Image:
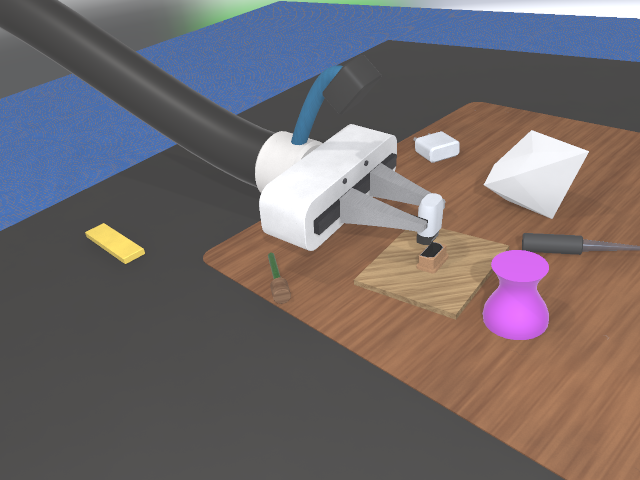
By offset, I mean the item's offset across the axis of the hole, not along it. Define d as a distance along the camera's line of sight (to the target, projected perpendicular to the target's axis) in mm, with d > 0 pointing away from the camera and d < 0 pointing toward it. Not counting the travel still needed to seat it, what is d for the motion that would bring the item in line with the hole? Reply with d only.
-3
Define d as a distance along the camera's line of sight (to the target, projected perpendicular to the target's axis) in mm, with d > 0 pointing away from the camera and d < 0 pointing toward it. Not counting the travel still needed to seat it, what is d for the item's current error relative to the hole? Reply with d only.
3
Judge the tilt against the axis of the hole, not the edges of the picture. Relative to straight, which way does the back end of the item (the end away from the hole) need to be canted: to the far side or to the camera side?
Far side
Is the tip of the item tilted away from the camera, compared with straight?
Yes
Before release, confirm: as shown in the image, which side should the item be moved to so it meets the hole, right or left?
Right
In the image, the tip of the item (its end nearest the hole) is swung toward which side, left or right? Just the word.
left
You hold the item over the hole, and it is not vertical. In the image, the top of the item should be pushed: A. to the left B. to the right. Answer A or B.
A
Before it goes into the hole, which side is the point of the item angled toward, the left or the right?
It's angled toward the left.
